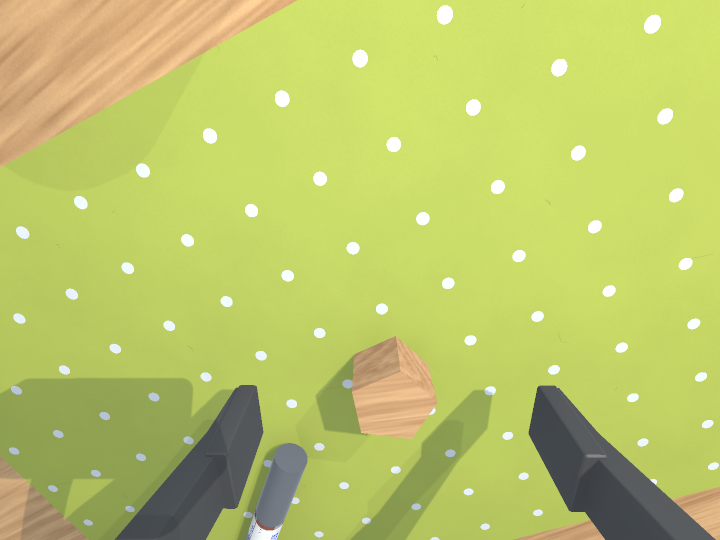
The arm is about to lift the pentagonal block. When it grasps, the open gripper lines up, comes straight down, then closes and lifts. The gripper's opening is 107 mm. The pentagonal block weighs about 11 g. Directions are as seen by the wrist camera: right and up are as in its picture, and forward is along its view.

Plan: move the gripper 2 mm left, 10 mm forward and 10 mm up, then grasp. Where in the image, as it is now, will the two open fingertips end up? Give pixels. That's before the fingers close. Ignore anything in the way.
(261, 377) and (515, 377)

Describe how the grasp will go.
It's held firmly, and lifts cleanly.
